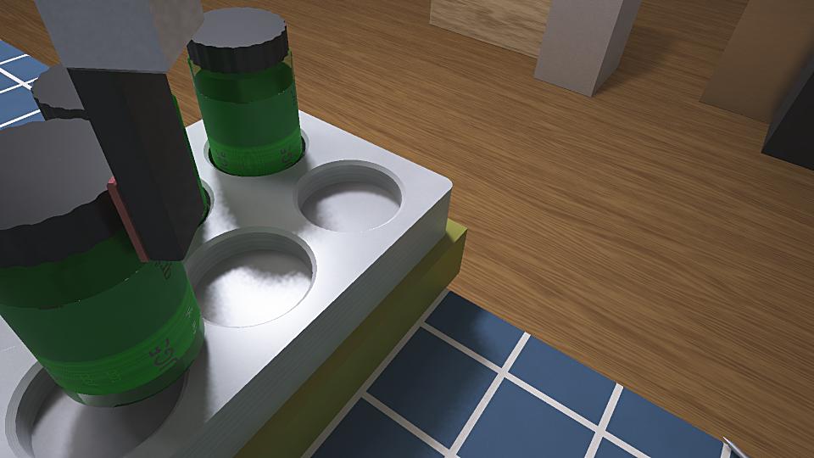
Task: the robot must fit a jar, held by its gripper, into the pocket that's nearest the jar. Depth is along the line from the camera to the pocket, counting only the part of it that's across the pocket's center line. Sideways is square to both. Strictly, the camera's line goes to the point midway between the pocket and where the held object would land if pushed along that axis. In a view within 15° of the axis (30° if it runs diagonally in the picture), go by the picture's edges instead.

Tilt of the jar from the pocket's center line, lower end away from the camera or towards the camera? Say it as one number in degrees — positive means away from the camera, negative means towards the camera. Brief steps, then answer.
If it were straight, the jar would be seen about 40° from end-on
It's seen about 40° from end-on
Its rear end leans 40 - 40 = 0°
So: 0

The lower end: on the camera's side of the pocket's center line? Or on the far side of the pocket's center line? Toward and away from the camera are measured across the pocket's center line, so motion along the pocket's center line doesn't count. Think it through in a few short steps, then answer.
Lower end at (134, 346), pocket at (101, 387)
Gap along the axis ≈ 4.0 mm
Pushed straight in, it lands at (138, 352)
Its miss has a component of 11.3 px away from the camera
Scale that way ≈ 2.25 px/mm
Offset = 11.3 / 2.25 = 5.0 mm
So: Far side

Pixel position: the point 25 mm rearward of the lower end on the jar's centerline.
(109, 302)

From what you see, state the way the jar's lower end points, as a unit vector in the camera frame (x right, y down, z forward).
[-0.05, 0.72, 0.69]

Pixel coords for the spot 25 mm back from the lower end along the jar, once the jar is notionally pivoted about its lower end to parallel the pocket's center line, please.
(109, 302)

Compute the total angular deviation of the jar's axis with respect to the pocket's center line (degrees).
0
